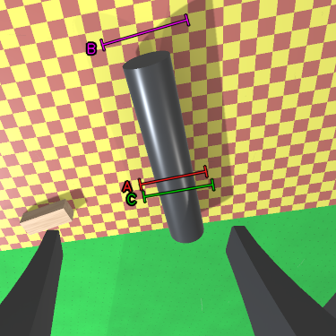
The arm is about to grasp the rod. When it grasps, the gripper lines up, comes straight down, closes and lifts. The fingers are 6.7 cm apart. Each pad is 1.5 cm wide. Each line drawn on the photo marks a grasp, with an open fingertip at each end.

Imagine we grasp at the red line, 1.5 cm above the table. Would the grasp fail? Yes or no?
No
